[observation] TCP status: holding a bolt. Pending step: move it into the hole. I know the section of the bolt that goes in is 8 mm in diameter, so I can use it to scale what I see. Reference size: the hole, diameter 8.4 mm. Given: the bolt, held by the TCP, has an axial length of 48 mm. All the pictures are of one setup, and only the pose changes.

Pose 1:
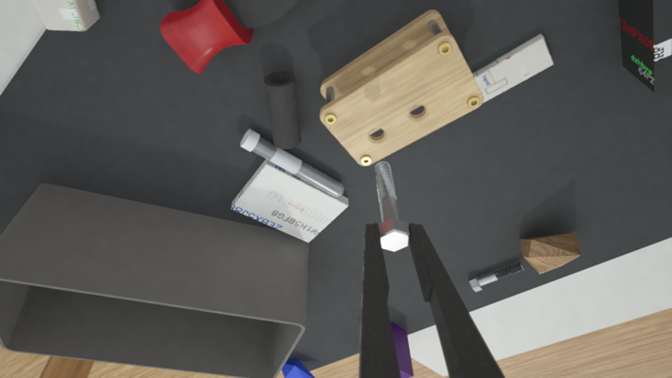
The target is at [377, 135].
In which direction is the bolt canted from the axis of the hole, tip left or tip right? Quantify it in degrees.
0°
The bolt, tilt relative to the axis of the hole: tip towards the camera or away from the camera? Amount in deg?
0°
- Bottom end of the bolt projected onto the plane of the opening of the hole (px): [377, 135]
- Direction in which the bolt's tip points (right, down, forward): [-0.01, -0.69, 0.73]

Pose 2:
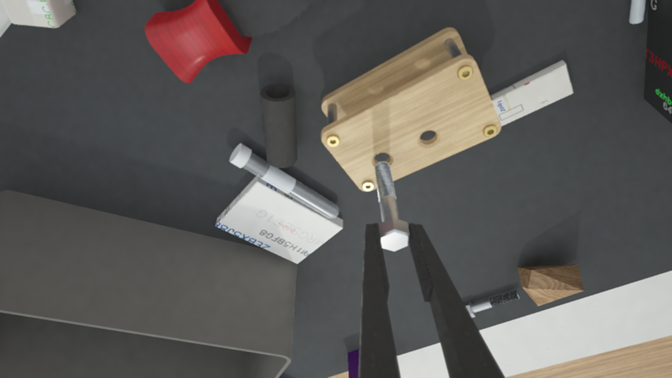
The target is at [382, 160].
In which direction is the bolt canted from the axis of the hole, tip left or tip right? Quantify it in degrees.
0°
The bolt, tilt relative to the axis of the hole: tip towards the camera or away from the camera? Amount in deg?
0°
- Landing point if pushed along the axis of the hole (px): [381, 164]
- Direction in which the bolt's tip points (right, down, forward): [-0.01, -0.69, 0.73]

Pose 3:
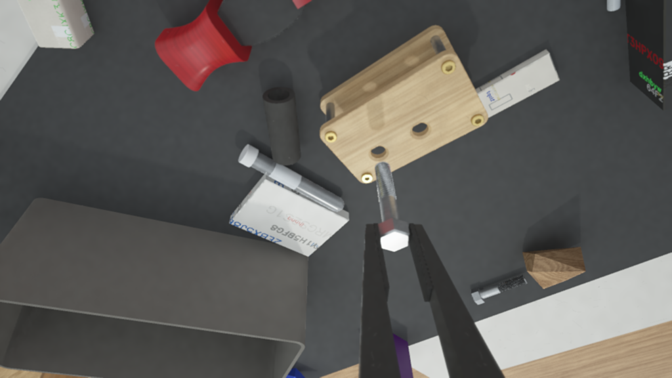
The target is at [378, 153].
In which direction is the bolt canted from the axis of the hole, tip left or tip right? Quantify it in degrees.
0°
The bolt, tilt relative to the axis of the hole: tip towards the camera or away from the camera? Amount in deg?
0°
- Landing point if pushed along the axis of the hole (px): [379, 148]
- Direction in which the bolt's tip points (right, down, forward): [-0.01, -0.69, 0.73]

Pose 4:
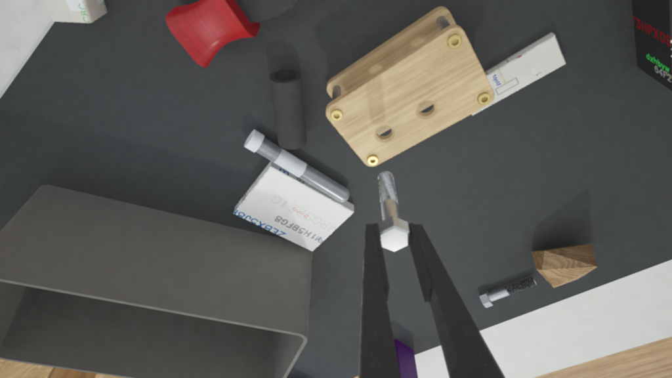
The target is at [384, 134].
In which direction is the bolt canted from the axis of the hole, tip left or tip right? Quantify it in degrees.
Right, 1°
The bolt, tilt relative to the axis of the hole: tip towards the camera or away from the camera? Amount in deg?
Away, 6°
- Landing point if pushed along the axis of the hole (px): [381, 152]
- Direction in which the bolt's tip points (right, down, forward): [0.04, -0.56, 0.83]

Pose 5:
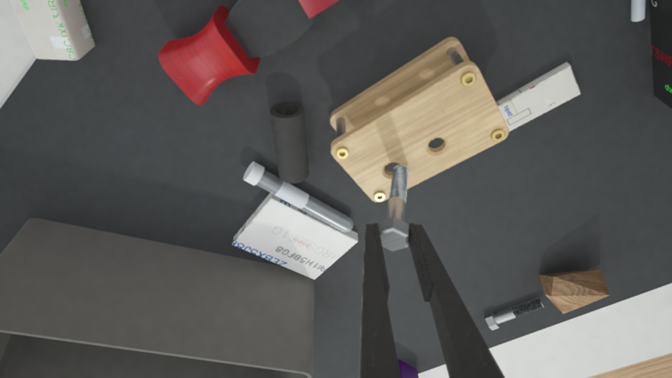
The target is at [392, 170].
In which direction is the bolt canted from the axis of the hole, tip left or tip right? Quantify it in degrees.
Right, 12°
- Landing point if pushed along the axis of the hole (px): [400, 168]
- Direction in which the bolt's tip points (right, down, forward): [0.20, -0.65, 0.74]

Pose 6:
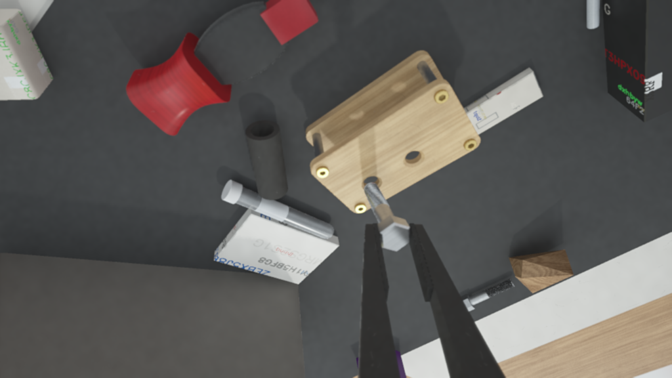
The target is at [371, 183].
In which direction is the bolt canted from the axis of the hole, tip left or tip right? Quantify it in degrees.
Left, 5°
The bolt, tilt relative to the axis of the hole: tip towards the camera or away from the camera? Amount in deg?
Away, 18°
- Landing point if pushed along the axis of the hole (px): [370, 186]
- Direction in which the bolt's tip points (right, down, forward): [-0.13, -0.42, 0.90]

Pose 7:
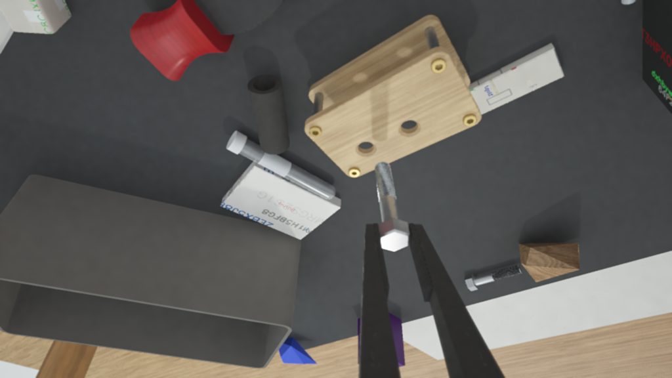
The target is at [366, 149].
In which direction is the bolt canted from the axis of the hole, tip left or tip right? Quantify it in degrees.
Left, 3°
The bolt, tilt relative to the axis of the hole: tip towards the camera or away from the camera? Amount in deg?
Away, 5°
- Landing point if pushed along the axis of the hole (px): [381, 151]
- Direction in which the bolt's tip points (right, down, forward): [-0.01, -0.69, 0.73]

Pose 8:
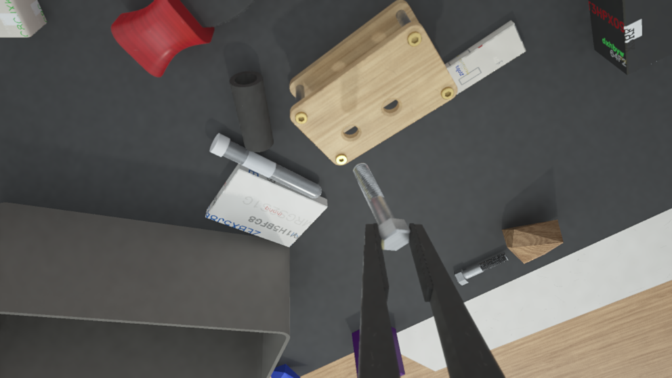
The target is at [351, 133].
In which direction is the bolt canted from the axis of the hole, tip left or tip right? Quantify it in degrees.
Left, 10°
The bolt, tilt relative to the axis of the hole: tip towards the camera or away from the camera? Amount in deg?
Towards, 2°
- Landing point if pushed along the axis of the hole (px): [354, 141]
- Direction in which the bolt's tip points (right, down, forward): [-0.27, -0.66, 0.70]
